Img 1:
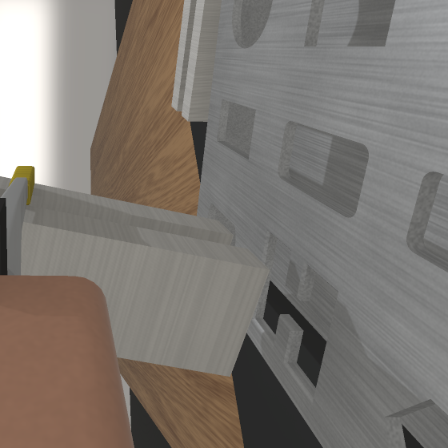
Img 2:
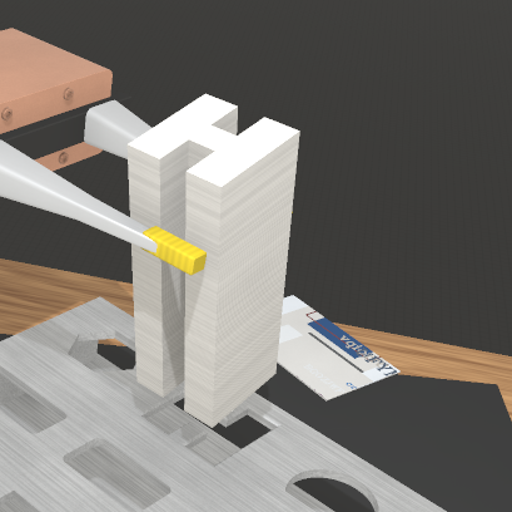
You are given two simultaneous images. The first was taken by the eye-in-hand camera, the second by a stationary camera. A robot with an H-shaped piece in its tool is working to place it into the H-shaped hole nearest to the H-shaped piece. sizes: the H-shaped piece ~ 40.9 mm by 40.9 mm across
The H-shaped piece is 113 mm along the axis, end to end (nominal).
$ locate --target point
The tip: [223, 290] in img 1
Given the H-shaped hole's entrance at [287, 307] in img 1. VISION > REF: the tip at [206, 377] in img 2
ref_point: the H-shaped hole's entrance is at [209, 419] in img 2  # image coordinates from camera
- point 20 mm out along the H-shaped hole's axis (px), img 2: [216, 382]

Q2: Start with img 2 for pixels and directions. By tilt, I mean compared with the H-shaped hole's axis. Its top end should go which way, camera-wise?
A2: Away from the camera.

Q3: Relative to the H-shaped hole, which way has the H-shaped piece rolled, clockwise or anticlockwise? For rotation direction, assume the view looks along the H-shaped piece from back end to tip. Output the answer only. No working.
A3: anticlockwise
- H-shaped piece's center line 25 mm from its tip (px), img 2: [207, 332]
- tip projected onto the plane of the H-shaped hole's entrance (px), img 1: [291, 290]
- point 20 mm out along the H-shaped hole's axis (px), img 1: [236, 307]
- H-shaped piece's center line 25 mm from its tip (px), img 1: [160, 278]

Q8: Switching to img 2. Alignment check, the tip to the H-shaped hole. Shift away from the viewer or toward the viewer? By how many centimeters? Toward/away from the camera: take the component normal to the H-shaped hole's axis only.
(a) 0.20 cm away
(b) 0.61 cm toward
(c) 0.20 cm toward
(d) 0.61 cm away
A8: d

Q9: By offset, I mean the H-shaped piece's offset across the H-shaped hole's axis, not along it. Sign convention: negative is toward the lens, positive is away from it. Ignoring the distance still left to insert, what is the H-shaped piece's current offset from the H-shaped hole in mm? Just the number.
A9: -6.1

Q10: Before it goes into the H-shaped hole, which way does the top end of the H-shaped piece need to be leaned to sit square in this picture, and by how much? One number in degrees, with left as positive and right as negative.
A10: -6°

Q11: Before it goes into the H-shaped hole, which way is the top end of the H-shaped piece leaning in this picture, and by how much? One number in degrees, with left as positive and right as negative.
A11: 6°
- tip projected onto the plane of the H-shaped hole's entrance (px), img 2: [196, 425]
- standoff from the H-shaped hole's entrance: 2.61 cm
